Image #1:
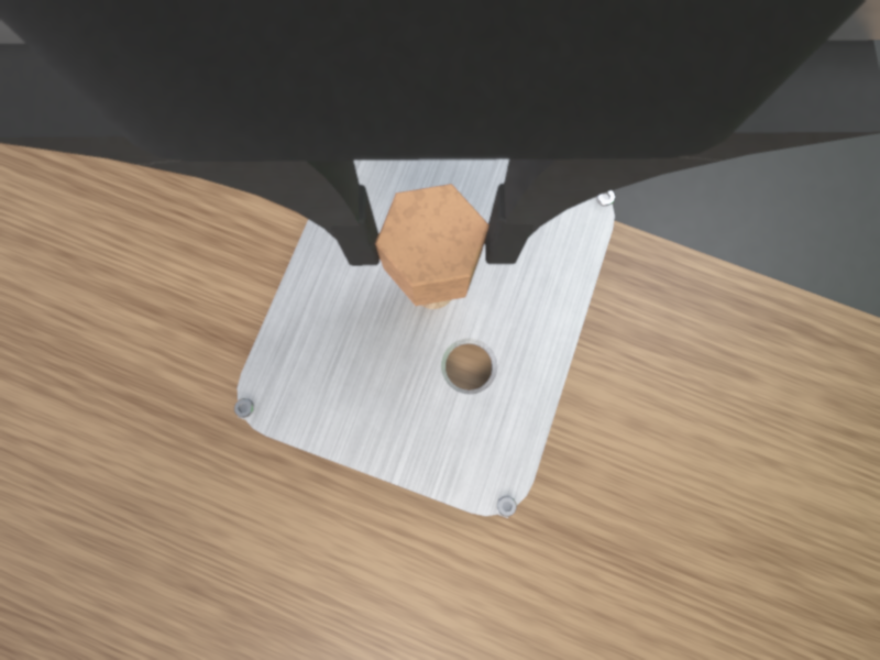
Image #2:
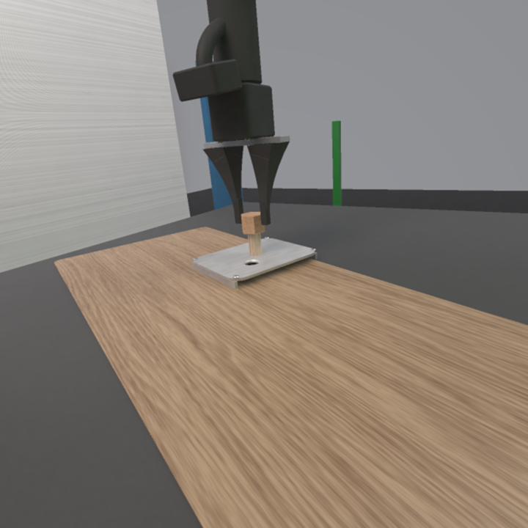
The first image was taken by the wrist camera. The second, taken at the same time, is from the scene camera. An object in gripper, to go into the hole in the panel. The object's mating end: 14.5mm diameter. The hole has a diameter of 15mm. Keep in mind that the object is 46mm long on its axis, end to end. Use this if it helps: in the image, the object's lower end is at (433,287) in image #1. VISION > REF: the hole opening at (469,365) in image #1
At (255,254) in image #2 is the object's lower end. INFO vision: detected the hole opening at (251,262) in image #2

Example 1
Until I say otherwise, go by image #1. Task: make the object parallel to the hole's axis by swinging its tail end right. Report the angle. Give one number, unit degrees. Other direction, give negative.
+0.3
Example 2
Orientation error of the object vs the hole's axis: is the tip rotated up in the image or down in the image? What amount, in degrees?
Down, 0.1 deg
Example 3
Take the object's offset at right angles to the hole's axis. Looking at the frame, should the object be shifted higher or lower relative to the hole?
Lower
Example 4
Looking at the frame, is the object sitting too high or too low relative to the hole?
Too high
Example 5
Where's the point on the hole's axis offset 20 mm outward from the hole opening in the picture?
(474,357)
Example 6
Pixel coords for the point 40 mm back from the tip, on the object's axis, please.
(432,242)
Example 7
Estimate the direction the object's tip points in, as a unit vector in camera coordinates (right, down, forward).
[-0.01, 0.19, 0.98]
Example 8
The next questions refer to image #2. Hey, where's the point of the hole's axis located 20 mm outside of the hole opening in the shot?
(249,244)
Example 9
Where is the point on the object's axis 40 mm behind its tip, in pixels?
(252,219)
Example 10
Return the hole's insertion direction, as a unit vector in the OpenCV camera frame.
[0.08, 0.94, 0.33]
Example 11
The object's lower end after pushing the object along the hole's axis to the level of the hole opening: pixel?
(255,254)
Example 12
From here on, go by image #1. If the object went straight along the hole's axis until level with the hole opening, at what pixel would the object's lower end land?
(433,287)
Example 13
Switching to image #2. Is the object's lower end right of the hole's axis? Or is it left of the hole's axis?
Right
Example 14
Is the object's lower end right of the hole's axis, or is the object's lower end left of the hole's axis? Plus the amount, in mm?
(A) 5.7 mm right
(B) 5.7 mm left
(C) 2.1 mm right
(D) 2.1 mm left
A
